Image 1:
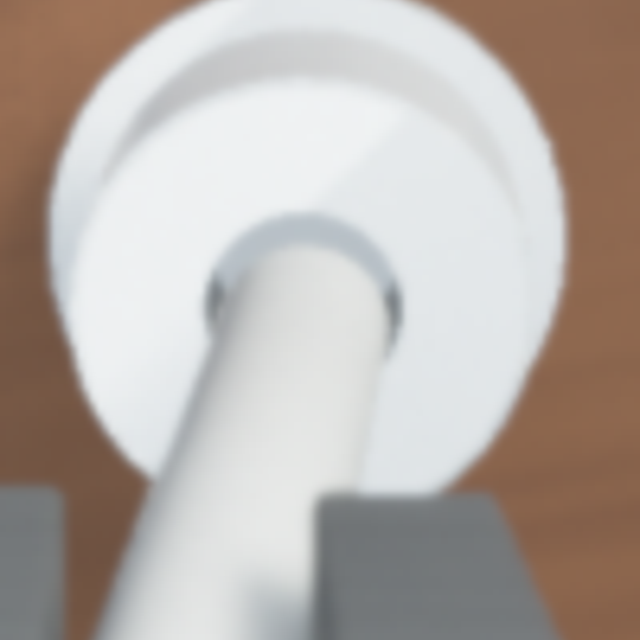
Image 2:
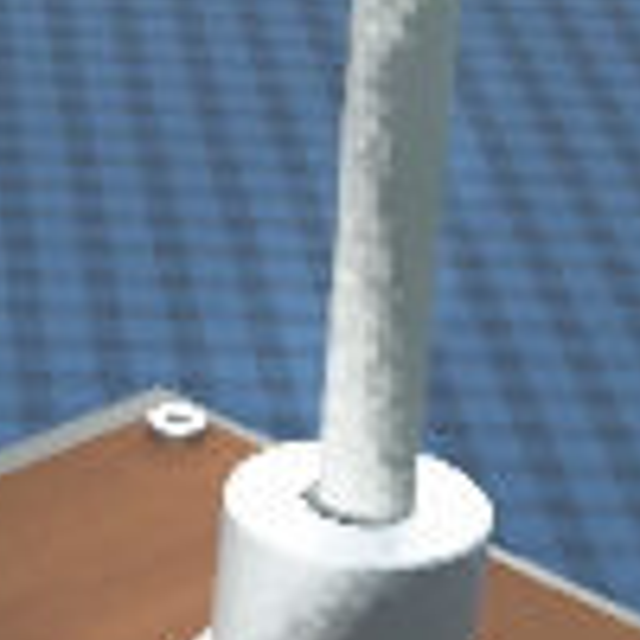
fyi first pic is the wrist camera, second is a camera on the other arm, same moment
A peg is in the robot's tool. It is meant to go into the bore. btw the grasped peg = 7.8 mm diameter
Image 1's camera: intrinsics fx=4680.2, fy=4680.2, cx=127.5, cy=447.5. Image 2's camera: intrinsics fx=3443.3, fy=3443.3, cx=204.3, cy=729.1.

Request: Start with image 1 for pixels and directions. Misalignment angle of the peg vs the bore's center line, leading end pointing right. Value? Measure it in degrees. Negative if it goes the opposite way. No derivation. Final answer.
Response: 3

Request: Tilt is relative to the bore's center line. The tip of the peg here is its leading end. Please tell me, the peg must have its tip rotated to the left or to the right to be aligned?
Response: To the left.

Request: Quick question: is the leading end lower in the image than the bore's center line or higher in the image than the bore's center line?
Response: Lower

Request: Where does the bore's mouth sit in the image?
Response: (302, 309)

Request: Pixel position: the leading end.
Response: (303, 330)

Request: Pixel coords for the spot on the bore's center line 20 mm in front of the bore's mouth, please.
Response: (297, 404)

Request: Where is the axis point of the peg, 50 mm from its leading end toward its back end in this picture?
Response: (221, 615)

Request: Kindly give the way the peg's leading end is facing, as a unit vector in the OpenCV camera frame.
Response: [0.09, -0.23, 0.97]

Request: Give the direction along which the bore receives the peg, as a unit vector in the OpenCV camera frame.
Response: [0.05, -0.23, 0.97]

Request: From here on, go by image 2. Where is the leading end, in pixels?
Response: (367, 489)

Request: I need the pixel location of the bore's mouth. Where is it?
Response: (359, 499)

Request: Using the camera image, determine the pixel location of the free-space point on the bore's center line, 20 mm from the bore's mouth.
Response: (387, 265)

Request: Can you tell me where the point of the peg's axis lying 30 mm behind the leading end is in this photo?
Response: (395, 132)

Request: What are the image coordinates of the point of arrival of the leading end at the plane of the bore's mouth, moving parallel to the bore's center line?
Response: (365, 503)

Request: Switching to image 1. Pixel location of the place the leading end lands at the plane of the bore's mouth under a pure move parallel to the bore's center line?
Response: (303, 325)
